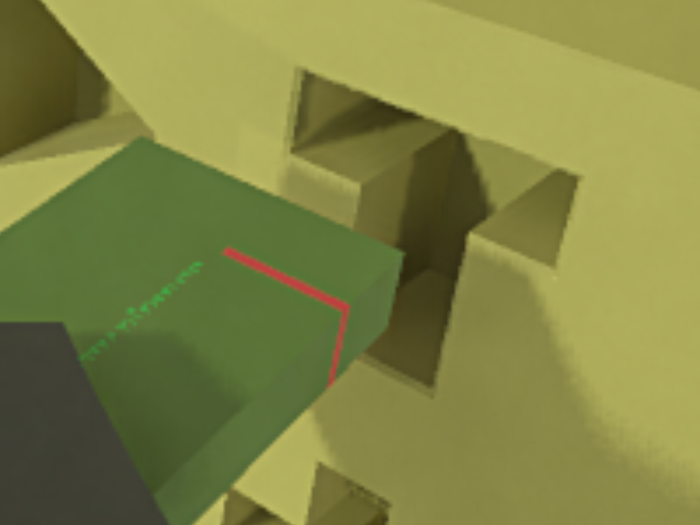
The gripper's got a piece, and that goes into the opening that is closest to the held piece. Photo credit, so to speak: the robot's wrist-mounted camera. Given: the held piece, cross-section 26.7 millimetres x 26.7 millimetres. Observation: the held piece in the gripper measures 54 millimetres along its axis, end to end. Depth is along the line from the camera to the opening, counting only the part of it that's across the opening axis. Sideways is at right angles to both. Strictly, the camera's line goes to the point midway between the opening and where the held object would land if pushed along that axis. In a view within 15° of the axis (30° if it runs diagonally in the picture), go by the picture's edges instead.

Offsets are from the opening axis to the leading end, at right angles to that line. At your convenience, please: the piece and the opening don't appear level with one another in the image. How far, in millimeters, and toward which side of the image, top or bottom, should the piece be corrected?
Toward the bottom, 3.8 mm

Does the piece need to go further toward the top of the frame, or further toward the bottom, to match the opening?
Further toward the bottom

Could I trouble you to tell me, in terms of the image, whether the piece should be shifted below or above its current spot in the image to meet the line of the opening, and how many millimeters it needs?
Below, 3.8 mm

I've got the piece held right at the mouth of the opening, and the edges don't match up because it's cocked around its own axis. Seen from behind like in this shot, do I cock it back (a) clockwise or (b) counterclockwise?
b

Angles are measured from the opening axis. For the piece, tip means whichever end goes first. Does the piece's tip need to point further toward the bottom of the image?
Yes

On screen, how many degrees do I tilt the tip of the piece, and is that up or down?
6°, down

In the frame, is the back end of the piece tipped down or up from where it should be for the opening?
down

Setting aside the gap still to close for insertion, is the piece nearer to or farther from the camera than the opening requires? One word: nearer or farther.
farther

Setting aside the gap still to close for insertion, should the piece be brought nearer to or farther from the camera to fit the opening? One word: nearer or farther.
nearer

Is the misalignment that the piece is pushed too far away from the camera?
Yes
